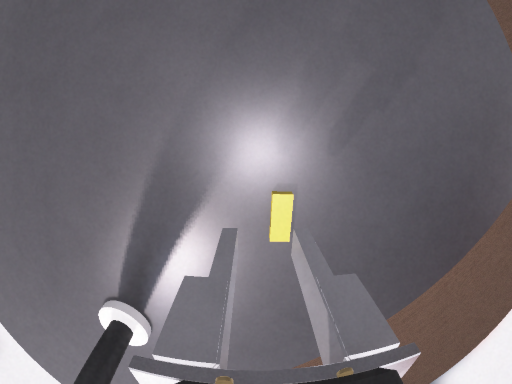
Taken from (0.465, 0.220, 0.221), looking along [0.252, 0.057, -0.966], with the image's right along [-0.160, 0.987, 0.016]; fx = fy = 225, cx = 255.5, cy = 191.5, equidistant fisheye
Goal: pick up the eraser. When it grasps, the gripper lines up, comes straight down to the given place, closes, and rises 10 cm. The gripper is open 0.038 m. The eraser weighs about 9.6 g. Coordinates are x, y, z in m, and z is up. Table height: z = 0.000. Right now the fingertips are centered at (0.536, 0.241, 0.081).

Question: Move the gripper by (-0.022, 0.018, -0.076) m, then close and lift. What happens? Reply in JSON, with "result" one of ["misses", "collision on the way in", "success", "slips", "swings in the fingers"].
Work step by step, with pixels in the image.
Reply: Open fingertips: (263, 188) and (300, 189)
Their height above the table: 0.005 m
Way in: clear.
The fingers overlap it by 0.006 m from their tips.
Width at the pads: 0.020 m
Once gripped, the pads press on it head-on.
Weight: about 9.6 g
Center of mass: (280, 216), 0.024 m horizontally from the middle of where it's gripped
The pads can hold that.
Answer: {"result": "success"}
